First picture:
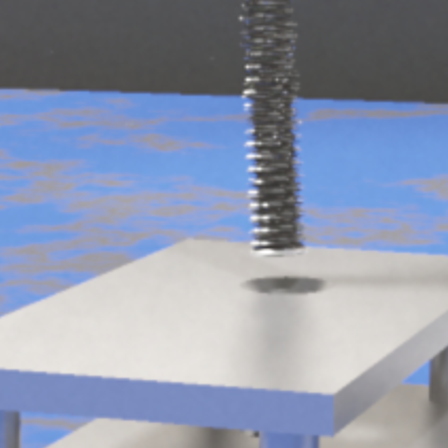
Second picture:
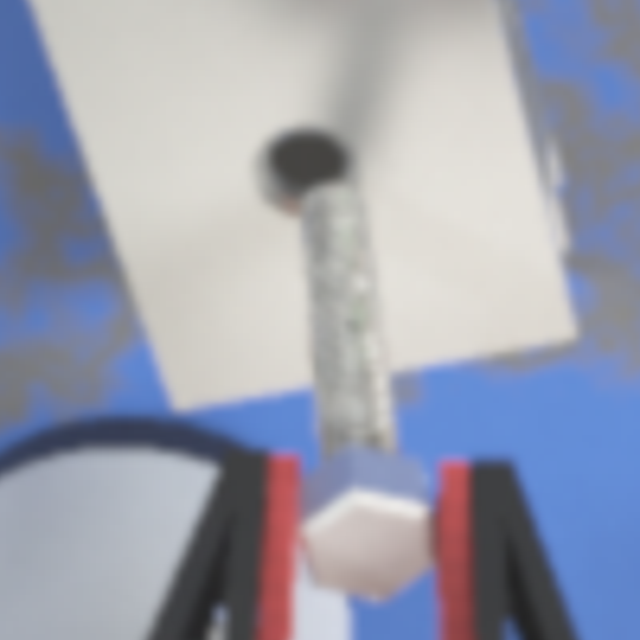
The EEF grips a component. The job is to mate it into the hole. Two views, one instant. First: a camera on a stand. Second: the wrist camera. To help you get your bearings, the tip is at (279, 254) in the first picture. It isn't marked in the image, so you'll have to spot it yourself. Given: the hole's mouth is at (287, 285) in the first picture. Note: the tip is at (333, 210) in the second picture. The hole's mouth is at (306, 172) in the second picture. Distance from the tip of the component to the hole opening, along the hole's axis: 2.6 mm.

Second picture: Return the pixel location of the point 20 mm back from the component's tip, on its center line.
(348, 349)

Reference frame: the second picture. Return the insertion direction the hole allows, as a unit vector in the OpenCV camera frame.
[0.09, -0.49, 0.87]

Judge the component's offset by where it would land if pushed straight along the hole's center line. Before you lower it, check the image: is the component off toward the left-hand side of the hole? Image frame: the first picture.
Yes

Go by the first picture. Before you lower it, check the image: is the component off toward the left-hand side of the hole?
Yes

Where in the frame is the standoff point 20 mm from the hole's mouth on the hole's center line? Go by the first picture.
(288, 86)

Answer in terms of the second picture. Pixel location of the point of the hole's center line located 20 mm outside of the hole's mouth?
(295, 299)

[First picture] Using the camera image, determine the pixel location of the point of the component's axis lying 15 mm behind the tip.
(272, 106)

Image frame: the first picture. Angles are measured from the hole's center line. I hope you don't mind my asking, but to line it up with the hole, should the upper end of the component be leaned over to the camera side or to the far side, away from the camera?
Camera side

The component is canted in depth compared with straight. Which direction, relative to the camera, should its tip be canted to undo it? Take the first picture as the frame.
Away from the camera

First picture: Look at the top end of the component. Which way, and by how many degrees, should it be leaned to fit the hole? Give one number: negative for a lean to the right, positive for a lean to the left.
-3°

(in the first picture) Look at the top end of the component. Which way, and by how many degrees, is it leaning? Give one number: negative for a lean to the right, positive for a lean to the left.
+3°

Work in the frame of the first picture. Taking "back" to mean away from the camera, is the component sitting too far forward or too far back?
too far back

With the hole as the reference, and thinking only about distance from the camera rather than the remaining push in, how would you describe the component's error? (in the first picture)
Further from the camera than the target

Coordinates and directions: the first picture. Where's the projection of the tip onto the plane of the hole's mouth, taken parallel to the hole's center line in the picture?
(279, 279)

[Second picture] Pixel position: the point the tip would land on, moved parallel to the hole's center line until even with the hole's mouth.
(334, 195)

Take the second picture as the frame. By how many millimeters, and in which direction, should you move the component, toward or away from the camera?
2.1 mm toward the camera

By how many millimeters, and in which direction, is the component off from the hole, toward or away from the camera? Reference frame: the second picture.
2.1 mm away from the camera
